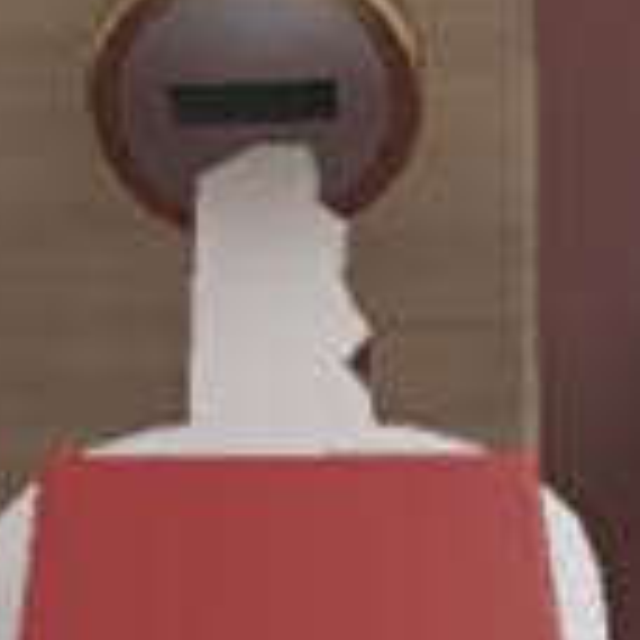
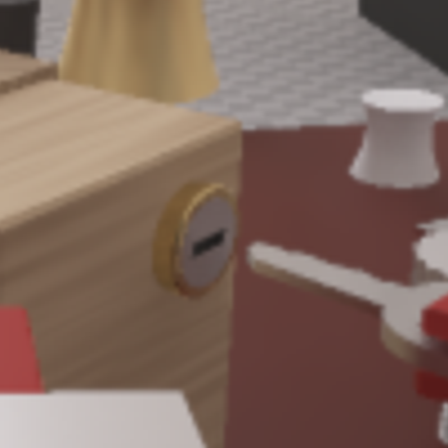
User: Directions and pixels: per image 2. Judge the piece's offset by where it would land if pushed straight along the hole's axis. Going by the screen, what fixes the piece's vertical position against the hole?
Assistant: Bring it lower

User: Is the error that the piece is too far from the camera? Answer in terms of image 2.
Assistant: Yes

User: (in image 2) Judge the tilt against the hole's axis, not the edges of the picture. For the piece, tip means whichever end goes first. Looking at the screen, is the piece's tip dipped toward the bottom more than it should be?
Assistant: No

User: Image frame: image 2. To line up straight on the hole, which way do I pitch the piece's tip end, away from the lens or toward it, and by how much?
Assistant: Away from the lens, 2°

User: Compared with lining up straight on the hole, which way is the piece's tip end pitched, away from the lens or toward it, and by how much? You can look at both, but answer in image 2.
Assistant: Toward the lens, 2°
